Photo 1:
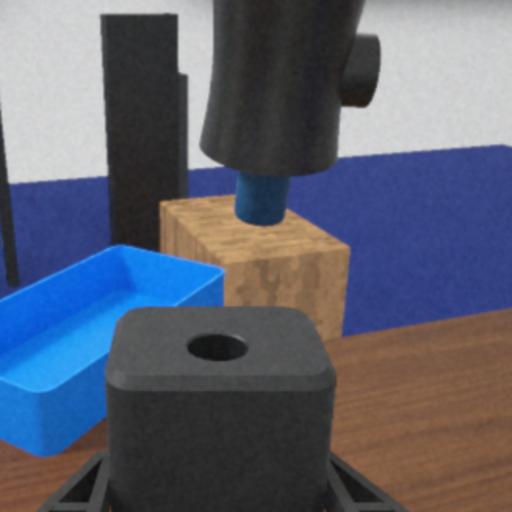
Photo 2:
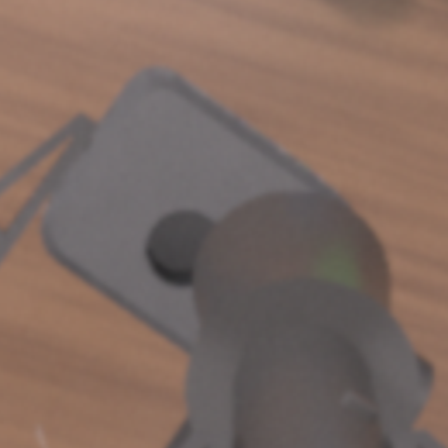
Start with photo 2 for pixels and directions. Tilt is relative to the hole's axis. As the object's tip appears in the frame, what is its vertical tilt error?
Tip tilted up
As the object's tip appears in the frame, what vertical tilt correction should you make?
Tip tilted down
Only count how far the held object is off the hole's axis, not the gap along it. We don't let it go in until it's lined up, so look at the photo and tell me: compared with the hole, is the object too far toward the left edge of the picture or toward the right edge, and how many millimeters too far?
Toward the right edge, 12.5 mm
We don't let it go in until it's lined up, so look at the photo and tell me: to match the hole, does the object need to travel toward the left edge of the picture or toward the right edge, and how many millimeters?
Toward the left edge, 12.5 mm
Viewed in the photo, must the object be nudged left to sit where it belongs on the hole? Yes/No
Yes
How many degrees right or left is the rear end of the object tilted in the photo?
4° left.
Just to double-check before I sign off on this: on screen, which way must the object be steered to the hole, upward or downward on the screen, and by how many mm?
Downward, 3.9 mm
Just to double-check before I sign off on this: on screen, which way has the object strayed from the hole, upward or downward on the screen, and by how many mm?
Upward, 3.9 mm
